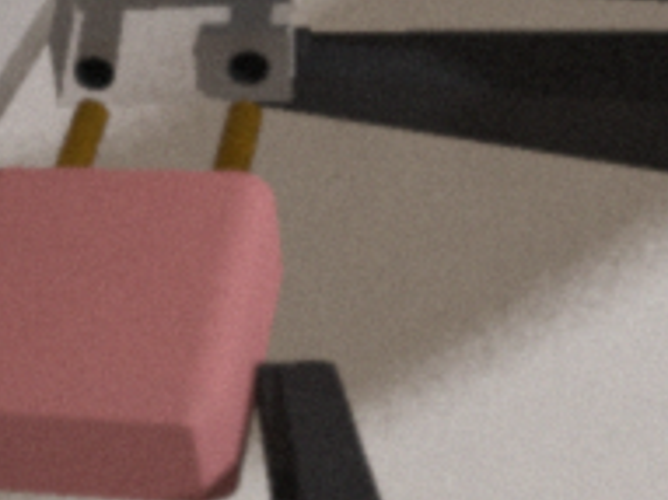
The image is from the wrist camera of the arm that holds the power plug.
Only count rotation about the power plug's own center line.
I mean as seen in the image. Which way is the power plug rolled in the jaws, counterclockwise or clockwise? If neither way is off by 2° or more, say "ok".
counterclockwise
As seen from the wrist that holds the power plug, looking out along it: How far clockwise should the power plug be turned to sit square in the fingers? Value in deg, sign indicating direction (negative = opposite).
6
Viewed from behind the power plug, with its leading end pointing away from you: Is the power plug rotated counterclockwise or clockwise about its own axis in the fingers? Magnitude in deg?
counterclockwise, 6°
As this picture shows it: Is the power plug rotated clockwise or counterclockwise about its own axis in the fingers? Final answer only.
counterclockwise
